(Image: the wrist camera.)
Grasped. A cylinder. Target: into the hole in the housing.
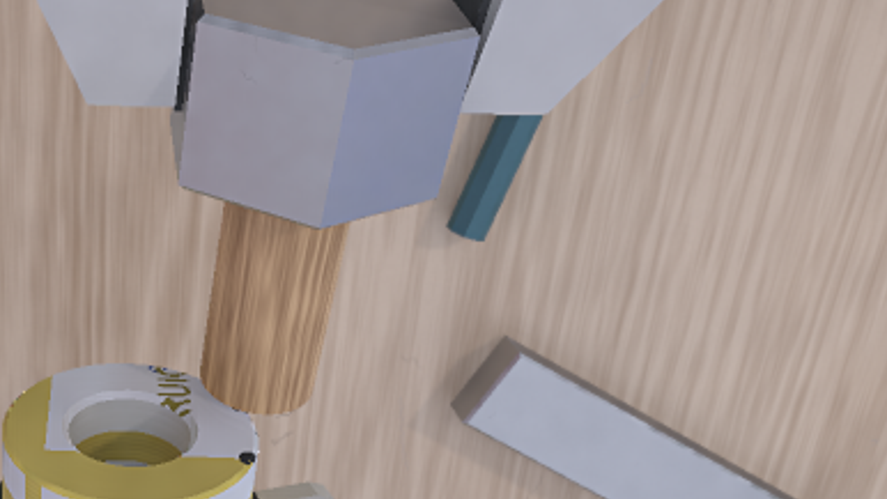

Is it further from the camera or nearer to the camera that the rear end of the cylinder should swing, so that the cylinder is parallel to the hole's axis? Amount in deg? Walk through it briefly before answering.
Tip at (256, 378)
30 mm back along its center line: (314, 60)
If it were straight, that would be at (297, 47)
The difference has a component of 10.3 px nearer to the camera
At about 3.57 px/mm, that's 10.3 / 3.57 = 2.9 mm
Its rear end leans asin(2.9 / 30) = 6° that way, so its tip points further from the camera
Answer: further, 6°
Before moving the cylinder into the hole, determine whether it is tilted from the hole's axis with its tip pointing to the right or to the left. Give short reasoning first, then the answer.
Tip at (256, 378)
30 mm back along its center line: (314, 60)
If it were straight, that would be at (297, 47)
The difference has a component of 15.8 px to the right
At about 13.34 px/mm, that's 15.8 / 13.34 = 1.2 mm
Its rear end leans asin(1.2 / 30) = 2° that way, so its tip points to the left
Answer: left
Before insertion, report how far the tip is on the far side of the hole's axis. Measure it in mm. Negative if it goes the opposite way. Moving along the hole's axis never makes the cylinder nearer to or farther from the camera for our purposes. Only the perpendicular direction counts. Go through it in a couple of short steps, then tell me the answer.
Tip at (256, 378), hole at (129, 426)
Gap along the axis ≈ 0.7 mm
Pushed straight in, it lands at (255, 385)
Its miss has a component of 53.5 px further from the camera
Scale that way ≈ 6.11 px/mm
Offset = 53.5 / 6.11 = 8.8 mm
Answer: 8.8
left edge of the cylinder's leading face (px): (199, 371)
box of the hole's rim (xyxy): [68, 393, 191, 462]
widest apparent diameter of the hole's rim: 123 px
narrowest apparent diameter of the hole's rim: 68 px
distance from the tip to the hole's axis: 13.8 mm
